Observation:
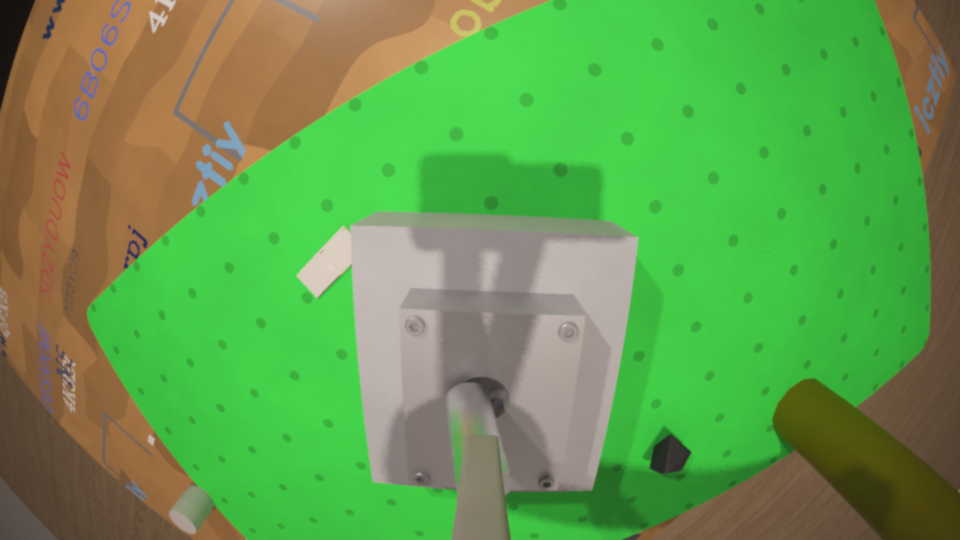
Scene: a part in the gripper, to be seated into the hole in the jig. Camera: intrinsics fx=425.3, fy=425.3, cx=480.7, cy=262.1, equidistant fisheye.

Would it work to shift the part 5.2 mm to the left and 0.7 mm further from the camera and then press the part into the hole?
Not yet. That move goes the wrong way. Swing the part's tail end 10° to the left and 6° nearer to the camera, pivoting on its tip. Shift the part 5.2 mm to the right and 0.7 mm further from the camera. Then push it straight in.

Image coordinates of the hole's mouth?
[482, 399]

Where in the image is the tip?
[467, 399]

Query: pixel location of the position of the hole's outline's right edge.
[506, 401]

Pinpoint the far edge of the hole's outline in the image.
[480, 419]

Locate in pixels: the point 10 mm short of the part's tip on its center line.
[471, 418]

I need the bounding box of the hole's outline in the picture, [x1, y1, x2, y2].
[458, 379, 506, 419]

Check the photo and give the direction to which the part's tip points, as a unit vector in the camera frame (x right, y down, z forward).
[-0.14, -0.35, 0.92]

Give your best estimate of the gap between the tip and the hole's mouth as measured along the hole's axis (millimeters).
1.7

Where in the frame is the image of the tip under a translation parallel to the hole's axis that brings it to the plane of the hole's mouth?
[467, 397]
